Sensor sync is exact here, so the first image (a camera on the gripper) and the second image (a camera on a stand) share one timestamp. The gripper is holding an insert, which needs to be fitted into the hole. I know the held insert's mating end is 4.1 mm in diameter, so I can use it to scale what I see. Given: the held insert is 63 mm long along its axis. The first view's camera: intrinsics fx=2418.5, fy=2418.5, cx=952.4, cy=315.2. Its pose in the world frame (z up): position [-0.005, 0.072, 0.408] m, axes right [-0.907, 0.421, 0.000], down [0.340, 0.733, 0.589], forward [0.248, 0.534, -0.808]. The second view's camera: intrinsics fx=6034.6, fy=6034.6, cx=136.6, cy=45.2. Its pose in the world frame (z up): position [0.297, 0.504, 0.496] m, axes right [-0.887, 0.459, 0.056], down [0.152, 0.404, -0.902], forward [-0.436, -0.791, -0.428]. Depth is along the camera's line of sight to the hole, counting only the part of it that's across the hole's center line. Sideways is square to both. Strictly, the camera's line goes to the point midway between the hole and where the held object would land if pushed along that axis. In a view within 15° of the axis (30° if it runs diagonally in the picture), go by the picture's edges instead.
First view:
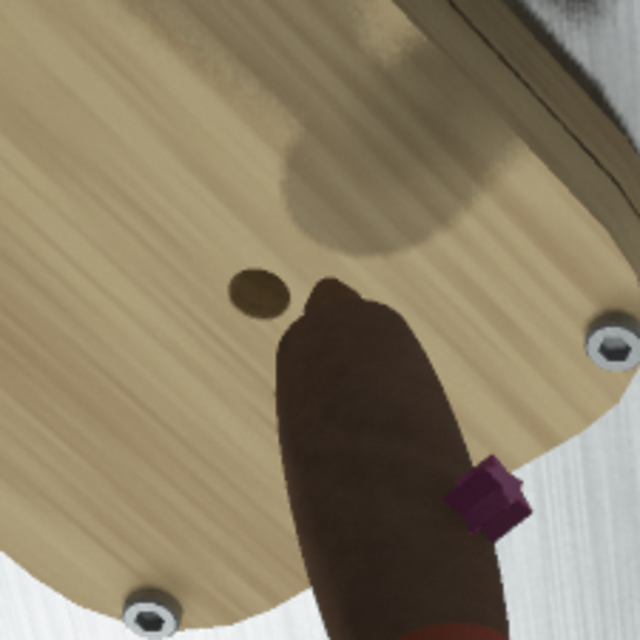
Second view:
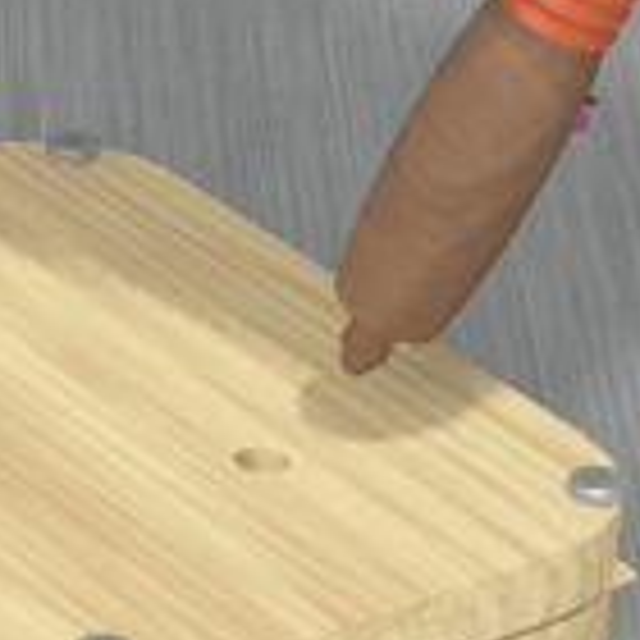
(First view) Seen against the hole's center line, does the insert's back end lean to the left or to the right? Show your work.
Tip at (327, 287)
30 mm back along its center line: (412, 596)
If it were straight, that would be at (224, 574)
The difference has a component of 184.4 px to the right
At about 16.62 px/mm, that's 184.4 / 16.62 = 11.1 mm
Its back end leans asin(11.1 / 30) = 22° that way, so its tip points to the left
=> right

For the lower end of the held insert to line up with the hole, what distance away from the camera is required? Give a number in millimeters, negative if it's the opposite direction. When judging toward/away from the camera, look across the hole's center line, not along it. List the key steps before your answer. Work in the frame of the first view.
The first view: tip at (327, 287), hole at (259, 294)
The second view: tip at (351, 369), hole at (263, 459)
Let g be the gap along the axis, d the offset away from the first view's camera, and s the offset to the right in the first view
s ≈ 4.3 mm
In the first view it looks -2.1 mm out along the axis: 0.62 g + 0.78 d - 0.01 s = -2.1
In the second view it looks 7.6 mm out along the axis: 0.87 g - 0.46 d - 0.16 s = 7.6
Solving: g = 5.7 mm, d = -7.2 mm
=> +7.2

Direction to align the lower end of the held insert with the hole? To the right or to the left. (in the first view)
left
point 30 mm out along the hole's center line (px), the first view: (150, 568)
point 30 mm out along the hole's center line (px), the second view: (288, 119)
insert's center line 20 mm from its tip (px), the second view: (460, 177)
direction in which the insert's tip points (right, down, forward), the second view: [-0.41, 0.77, 0.49]
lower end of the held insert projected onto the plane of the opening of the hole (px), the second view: (346, 432)
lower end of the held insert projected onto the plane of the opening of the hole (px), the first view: (344, 241)

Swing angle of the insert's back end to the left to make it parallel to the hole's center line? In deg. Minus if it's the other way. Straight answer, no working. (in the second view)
+21

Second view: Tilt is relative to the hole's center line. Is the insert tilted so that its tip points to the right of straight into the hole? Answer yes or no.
no
